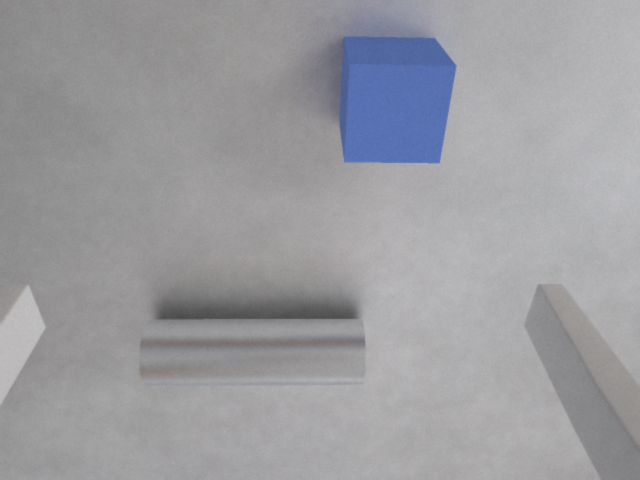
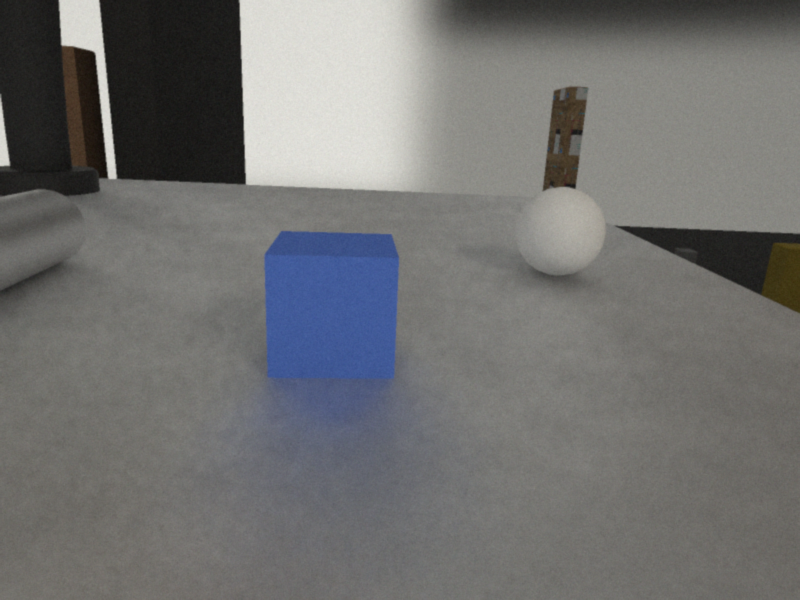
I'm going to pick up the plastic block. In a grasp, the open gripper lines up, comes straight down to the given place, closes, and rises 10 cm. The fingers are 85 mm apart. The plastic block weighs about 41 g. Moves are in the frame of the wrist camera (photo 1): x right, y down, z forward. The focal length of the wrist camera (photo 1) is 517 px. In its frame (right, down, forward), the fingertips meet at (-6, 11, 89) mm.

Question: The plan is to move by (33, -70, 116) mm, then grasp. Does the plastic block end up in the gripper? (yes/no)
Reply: yes
